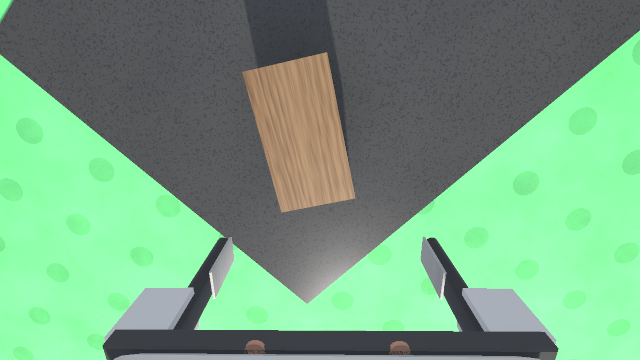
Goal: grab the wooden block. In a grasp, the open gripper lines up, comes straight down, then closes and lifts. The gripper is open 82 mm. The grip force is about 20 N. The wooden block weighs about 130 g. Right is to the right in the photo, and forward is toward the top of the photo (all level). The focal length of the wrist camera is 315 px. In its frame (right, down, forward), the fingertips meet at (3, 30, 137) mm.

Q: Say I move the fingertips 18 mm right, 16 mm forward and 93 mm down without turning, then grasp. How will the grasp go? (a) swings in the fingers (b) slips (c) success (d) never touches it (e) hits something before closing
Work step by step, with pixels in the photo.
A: Open fingertips: (293, 158) and (411, 158)
Their height above the table: 29 mm
Way in: a finger hits the wooden block at (291, 174).
Answer: e

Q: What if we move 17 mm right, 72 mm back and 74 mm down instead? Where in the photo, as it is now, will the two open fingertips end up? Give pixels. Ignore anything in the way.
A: (293, 281) and (405, 281)

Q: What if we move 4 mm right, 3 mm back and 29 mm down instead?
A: (256, 224) and (412, 223)

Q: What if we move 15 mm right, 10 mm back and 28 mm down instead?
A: (277, 237) and (432, 237)

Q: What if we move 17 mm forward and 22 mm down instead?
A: (242, 192) and (411, 192)
